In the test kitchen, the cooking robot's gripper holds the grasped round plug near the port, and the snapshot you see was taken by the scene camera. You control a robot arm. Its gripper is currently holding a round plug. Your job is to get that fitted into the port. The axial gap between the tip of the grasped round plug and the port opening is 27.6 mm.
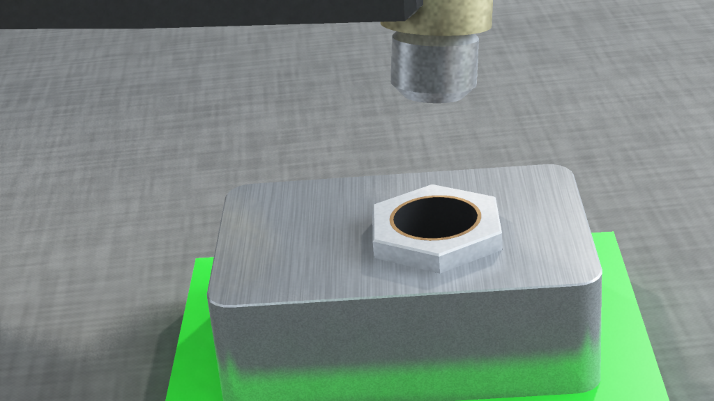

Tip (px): (433, 95)
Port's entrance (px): (435, 217)
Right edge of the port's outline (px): (477, 215)
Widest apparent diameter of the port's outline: 84 px
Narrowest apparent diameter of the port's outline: 41 px
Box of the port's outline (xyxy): [393, 197, 477, 238]
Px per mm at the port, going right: 4.9
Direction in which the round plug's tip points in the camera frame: [-0.02, 0.95, 0.32]
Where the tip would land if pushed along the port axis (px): (439, 219)
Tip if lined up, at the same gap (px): (428, 94)
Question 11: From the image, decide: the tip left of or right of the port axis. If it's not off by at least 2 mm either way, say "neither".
neither
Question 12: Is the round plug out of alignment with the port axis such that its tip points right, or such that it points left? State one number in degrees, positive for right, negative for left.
-5
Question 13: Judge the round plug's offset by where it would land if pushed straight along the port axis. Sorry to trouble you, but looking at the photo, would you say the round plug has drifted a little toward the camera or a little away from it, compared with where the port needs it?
toward
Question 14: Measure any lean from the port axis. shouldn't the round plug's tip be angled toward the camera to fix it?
no
